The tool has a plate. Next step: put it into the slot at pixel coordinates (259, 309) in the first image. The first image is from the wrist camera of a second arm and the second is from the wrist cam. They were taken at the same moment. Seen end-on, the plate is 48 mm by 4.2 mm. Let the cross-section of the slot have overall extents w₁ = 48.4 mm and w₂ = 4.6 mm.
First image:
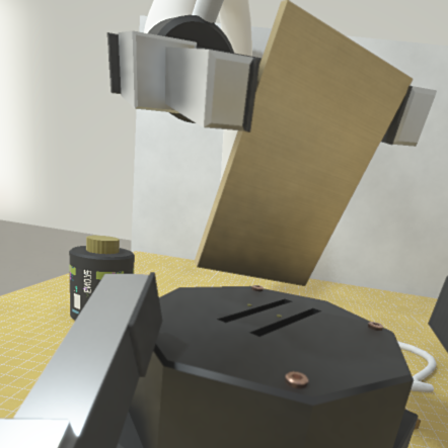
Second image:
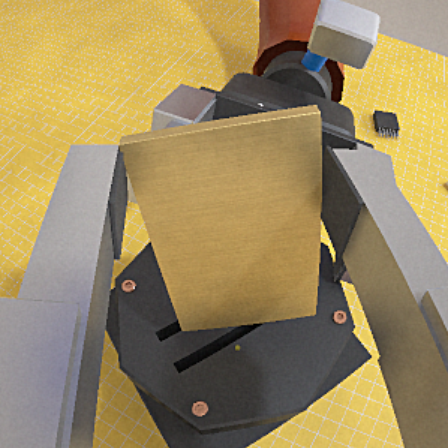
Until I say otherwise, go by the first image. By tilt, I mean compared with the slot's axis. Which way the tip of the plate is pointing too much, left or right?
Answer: It points too much to the left.
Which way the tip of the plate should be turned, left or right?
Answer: It should be turned to the right.
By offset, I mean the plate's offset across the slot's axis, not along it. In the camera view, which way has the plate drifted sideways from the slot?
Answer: To the left
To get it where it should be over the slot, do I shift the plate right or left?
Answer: right
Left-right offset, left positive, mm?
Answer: 4 mm
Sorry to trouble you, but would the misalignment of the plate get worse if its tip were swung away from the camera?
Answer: Yes
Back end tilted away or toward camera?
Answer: toward
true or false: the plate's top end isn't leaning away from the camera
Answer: true
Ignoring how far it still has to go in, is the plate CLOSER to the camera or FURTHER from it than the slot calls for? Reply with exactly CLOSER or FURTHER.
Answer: CLOSER
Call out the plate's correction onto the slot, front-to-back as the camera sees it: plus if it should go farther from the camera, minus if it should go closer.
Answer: +4 mm
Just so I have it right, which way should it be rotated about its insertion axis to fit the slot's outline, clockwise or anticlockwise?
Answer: Anticlockwise
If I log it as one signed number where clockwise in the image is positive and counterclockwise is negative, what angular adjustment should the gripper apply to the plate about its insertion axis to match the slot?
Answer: -29°
